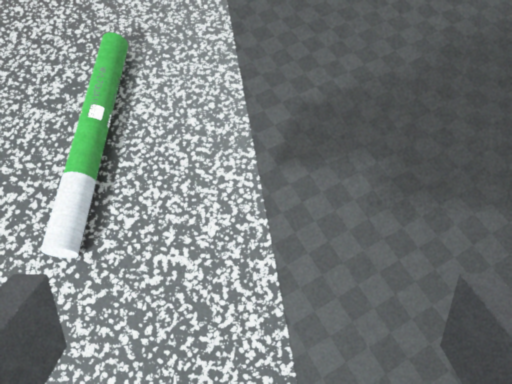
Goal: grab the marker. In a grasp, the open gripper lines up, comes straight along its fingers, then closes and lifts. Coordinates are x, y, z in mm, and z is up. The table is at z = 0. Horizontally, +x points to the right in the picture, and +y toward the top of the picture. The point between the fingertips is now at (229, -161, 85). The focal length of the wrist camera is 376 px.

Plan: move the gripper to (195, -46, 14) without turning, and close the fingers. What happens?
A finger hits the marker on the way in.

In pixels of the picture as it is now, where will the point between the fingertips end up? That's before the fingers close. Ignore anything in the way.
(193, 116)

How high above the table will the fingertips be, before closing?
14 mm
